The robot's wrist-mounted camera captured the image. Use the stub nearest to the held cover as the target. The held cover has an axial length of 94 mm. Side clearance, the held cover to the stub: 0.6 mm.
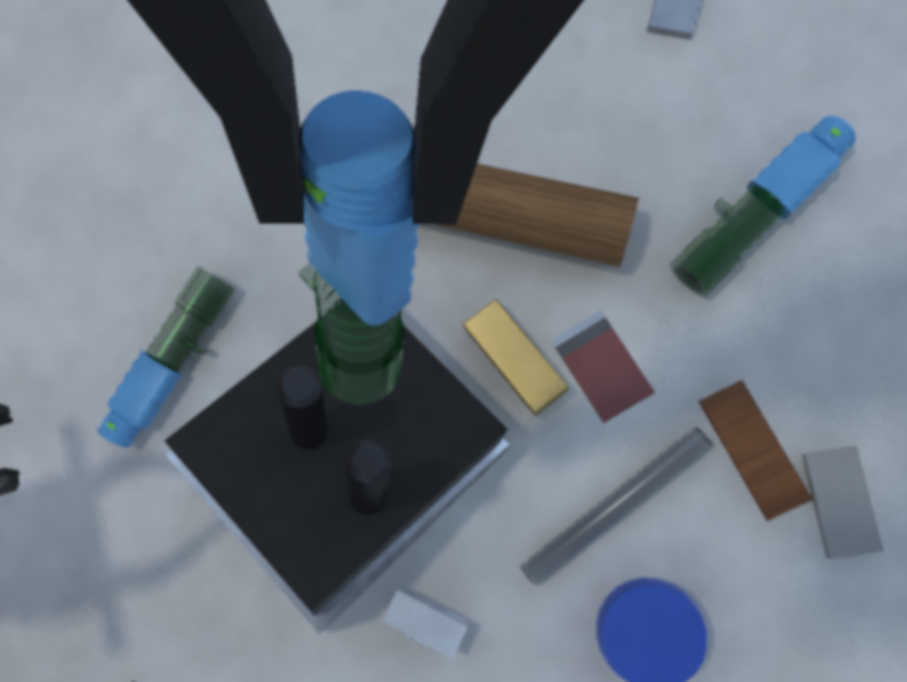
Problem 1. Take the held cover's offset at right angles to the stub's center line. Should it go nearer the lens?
Yes
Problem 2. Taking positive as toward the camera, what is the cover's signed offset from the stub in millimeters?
-8.6 mm
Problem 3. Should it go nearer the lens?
Yes
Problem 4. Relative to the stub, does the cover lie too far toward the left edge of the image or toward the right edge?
It lies too far toward the left edge.
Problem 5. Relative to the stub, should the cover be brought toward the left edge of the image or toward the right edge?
It should be brought toward the right edge.
